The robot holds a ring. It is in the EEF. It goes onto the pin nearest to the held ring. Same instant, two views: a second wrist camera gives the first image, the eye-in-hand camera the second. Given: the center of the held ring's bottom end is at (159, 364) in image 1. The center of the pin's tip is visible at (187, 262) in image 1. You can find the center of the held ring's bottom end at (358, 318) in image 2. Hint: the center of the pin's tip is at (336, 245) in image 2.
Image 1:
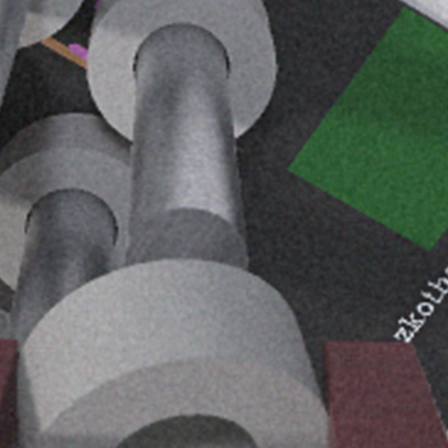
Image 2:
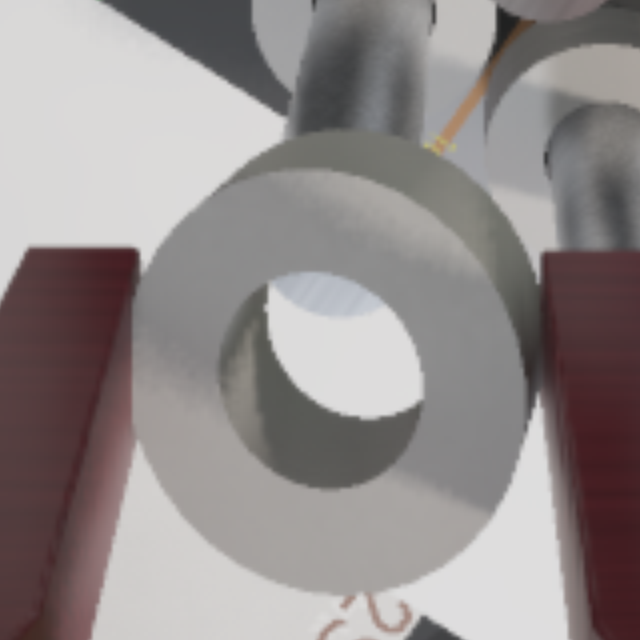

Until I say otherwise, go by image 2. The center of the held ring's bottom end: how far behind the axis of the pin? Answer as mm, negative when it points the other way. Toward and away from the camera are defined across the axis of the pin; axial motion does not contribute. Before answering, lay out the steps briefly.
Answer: Image 2: leading end at (358, 318), pin at (336, 245)
Image 1: leading end at (159, 364), pin at (187, 262)
Let g be the gap along the axis, d the offset away from image 2's camera, and s the offset to the right in image 2
s ≈ 2.2 mm
In image 2 it looks 4.1 mm out along the axis: 0.5 g + 0.86 d - 0.02 s = 4.1
In image 1 it looks 8.1 mm out along the axis: 0.54 g - 0.83 d - 0.13 s = 8.1
Solving: g = 12.1 mm, d = -2.2 mm
So: -2.2
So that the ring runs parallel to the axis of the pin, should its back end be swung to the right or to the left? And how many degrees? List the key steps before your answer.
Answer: Leading end at (358, 318)
10 mm back along its center line: (318, 380)
If it were straight, that would be at (346, 418)
The difference has a component of 32.6 px to the left
At about 17.35 px/mm, that's 32.6 / 17.35 = 1.9 mm
Its back end leans asin(1.9 / 10) = 11° that way, so its leading end points to the right
So: 11 degrees right
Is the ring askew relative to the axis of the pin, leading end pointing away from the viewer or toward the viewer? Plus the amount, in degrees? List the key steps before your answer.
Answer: Leading end at (358, 318)
10 mm back along its center line: (318, 380)
If it were straight, that would be at (346, 418)
The difference has a component of 28.8 px toward the viewer
At about 15.67 px/mm, that's 28.8 / 15.67 = 1.8 mm
Its back end leans asin(1.8 / 10) = 10° that way, so its leading end points away from the viewer
So: 10 degrees away
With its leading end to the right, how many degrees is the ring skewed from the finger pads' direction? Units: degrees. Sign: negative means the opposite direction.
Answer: 11
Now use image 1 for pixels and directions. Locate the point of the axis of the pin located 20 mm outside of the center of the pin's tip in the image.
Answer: (191, 409)
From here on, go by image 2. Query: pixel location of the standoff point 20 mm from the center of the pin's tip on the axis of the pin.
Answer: (307, 422)
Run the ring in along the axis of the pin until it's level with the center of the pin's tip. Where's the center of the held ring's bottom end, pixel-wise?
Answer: (370, 221)
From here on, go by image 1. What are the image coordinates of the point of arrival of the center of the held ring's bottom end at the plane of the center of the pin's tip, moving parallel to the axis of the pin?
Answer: (160, 280)
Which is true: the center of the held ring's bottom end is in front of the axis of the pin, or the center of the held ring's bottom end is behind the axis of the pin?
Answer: Behind
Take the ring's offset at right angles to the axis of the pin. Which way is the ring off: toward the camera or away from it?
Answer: Away from the camera, 1.9 mm.
